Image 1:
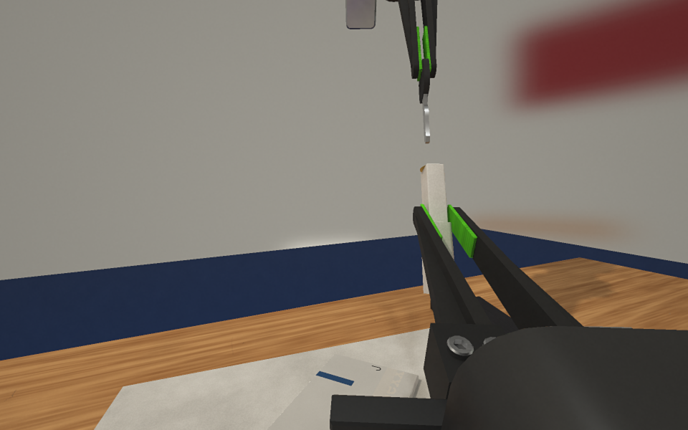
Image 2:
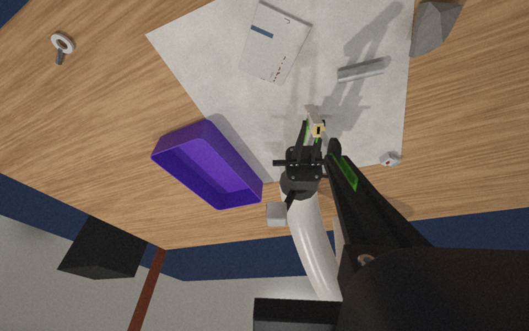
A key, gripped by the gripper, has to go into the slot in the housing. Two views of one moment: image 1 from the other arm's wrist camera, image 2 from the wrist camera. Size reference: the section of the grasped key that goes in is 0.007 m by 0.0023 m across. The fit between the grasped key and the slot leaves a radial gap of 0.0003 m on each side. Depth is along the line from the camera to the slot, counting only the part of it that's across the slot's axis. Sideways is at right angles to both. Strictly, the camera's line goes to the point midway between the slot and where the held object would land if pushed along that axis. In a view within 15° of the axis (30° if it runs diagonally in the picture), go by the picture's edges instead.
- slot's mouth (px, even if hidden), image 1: (431, 169)
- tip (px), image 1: (427, 142)
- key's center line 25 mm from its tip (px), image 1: (425, 106)
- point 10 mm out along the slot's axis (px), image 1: (430, 152)
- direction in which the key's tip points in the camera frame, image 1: [-0.03, 0.96, -0.28]
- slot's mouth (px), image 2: (318, 130)
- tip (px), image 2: (321, 133)
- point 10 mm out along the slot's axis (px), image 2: (320, 134)
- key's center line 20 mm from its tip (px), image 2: (326, 142)
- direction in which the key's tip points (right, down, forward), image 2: [0.04, -0.47, 0.88]
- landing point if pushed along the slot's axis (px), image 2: (318, 126)
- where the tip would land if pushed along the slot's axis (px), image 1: (429, 171)
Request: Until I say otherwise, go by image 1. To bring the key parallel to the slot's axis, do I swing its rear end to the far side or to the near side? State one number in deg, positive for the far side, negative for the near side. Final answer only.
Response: 0
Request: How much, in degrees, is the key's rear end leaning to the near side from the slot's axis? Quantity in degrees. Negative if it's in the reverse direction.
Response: 0
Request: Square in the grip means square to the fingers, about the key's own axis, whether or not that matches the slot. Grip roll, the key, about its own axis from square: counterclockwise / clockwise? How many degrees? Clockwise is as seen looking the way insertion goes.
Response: Can't tell exactly from this view: somewhere between 20° clockwise and 12° counterclockwise. A closer look or another angle would help.
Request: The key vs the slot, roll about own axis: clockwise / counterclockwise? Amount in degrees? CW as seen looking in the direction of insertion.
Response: Can't tell exactly from this view: probably between 21° clockwise and 12° counterclockwise. A closer look or another angle would help.
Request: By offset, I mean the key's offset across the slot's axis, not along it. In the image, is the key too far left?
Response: Yes
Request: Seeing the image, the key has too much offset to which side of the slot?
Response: The left
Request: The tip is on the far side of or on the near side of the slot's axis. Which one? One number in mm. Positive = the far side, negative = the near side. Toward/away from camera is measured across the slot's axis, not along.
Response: 4
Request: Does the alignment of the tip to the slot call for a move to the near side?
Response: yes
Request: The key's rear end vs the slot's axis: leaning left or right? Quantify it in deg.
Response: 0°
